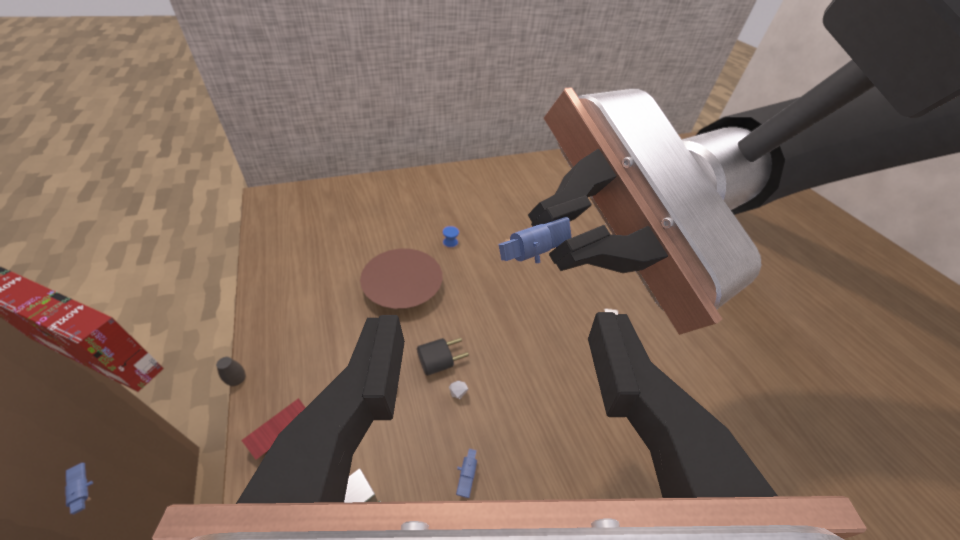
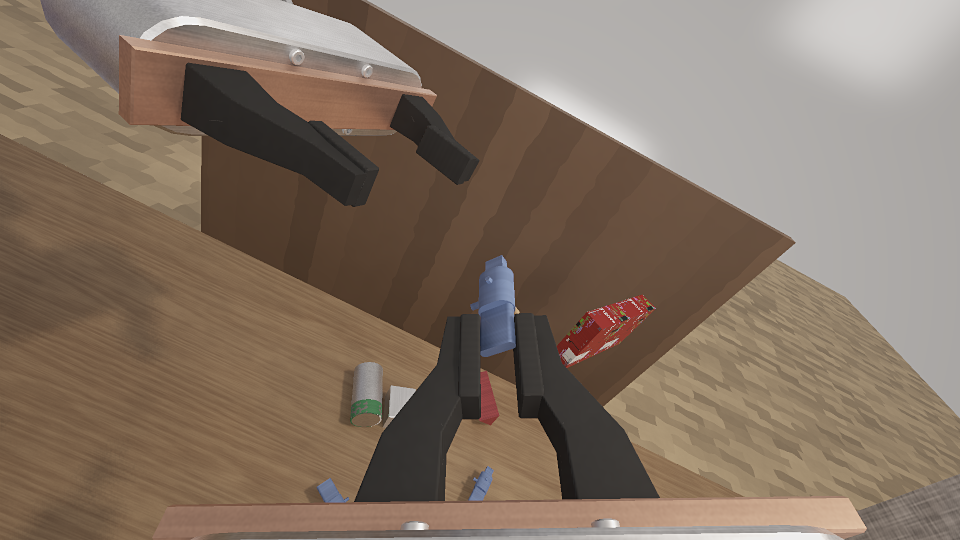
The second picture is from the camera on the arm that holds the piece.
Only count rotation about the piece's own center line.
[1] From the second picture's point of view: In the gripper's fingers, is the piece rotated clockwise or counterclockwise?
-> counterclockwise
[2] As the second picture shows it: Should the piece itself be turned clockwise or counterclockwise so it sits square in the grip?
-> clockwise
